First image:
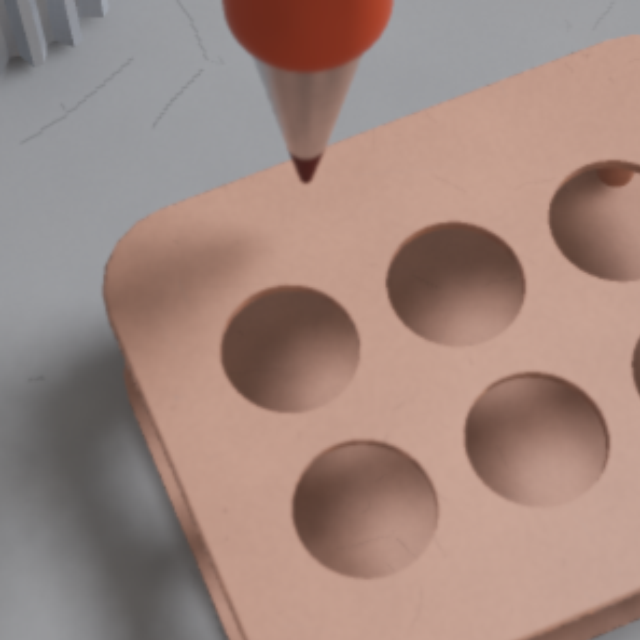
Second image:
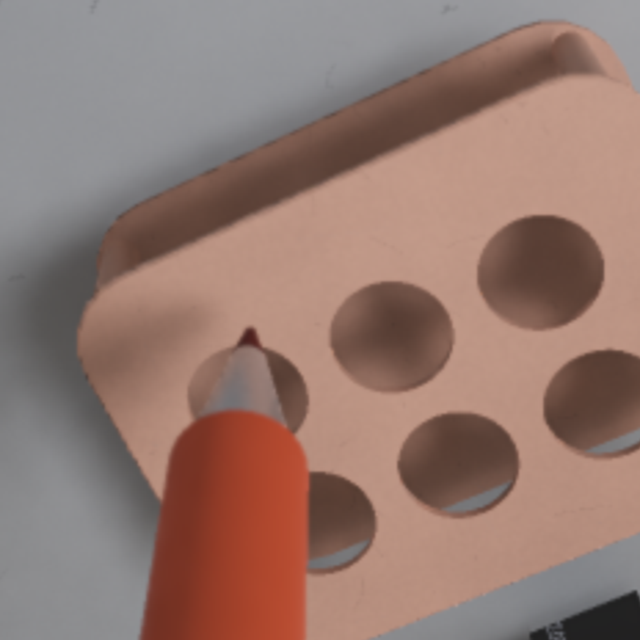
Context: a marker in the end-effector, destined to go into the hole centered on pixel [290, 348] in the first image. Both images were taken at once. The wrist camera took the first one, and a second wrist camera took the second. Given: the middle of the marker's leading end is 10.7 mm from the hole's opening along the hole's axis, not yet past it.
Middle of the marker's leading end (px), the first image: (306, 177)
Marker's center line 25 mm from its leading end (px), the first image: (307, 30)
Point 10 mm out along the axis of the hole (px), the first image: (291, 306)
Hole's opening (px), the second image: (247, 400)
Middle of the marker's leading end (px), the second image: (250, 331)
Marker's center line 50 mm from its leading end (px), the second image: (226, 598)
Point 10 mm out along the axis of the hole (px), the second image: (245, 439)
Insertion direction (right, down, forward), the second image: [0.05, -0.31, 0.95]
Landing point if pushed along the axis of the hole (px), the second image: (252, 293)
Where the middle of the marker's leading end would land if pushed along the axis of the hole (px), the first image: (303, 229)

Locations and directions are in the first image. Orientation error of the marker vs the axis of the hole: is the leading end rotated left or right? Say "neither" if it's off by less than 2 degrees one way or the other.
neither

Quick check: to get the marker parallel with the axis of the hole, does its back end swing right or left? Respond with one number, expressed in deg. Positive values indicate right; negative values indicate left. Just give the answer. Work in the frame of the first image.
1

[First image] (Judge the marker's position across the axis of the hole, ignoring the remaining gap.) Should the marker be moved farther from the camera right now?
No

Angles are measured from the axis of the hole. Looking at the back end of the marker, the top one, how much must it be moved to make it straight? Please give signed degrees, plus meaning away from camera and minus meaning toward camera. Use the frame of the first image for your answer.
+3°

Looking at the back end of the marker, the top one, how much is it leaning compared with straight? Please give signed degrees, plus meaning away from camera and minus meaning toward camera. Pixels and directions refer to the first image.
-3°
